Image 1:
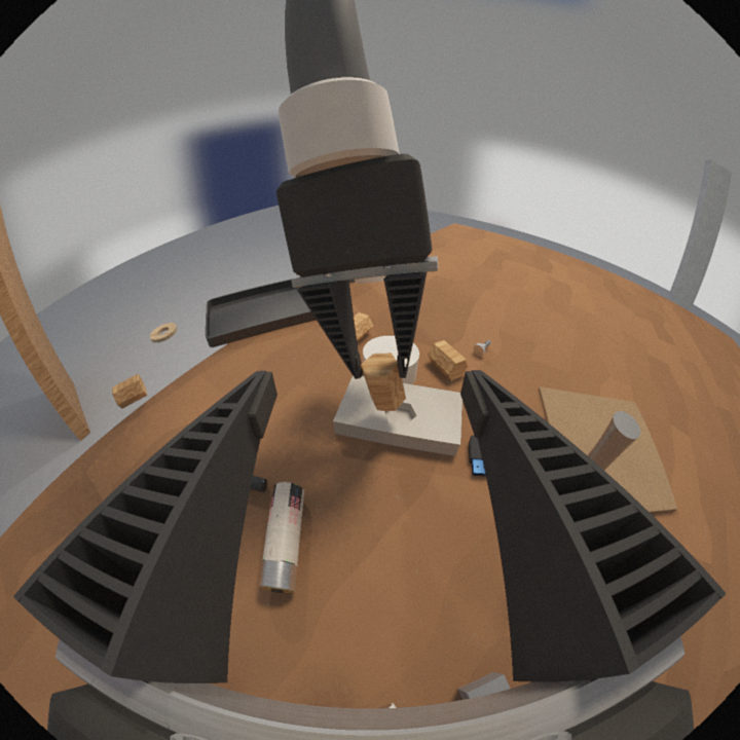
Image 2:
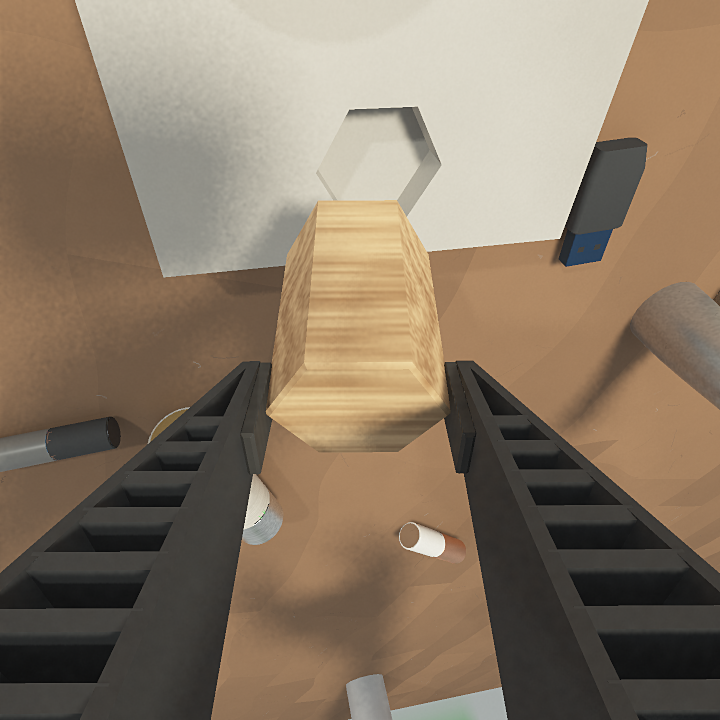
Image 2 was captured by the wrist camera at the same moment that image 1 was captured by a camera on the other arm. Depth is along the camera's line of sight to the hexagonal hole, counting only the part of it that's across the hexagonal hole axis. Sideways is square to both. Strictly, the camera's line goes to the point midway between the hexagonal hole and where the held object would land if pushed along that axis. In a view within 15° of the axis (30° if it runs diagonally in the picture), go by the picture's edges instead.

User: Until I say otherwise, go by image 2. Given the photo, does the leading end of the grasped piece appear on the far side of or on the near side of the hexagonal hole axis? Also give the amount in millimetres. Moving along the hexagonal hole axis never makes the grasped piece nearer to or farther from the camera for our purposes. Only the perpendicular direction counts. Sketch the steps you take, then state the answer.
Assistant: Image 2: leading end at (357, 252), hexagonal hole at (380, 169)
Image 1: leading end at (388, 399), hexagonal hole at (400, 412)
Let g be the gap along the axis, d the offset away from image 2's camera, and s the offset to the right in image 2
s ≈ -11.0 mm
In image 2 it looks 10.0 mm out along the axis: 0.46 g + 0.88 d + 0.1 s = 10.0
In image 1 it looks 9.0 mm out along the axis: 0.67 g - 0.69 d + 0.27 s = 9.0
Solving: g = 20.1 mm, d = 2.1 mm
Final answer: 2.1 mm to the far side
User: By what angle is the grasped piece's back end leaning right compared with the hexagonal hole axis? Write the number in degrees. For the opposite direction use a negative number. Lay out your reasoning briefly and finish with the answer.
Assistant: Leading end at (357, 252)
30 mm back along its center line: (358, 383)
If it were straight, that would be at (402, 365)
The difference has a component of 48.0 px left
At about 6.83 px/mm, that's 48.0 / 6.83 = 7.0 mm
Its back end leans asin(7.0 / 30) = 13° that way, so its leading end points right
Final answer: -13
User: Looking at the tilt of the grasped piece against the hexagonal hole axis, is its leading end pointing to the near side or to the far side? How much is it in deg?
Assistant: 0°
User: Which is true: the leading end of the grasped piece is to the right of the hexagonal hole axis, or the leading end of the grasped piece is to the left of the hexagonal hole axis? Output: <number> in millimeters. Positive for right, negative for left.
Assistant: -11.0
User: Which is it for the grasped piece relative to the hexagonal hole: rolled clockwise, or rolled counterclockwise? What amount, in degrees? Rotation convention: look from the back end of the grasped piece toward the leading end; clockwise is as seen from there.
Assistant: 2° counterclockwise
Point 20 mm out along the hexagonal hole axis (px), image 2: (407, 215)
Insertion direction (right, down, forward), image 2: [-0.22, -0.70, 0.68]
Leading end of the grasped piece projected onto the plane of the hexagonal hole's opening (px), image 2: (338, 202)
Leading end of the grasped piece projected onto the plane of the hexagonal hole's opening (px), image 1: (387, 416)
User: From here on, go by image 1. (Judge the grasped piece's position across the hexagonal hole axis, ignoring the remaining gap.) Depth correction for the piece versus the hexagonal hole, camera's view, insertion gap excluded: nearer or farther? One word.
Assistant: farther
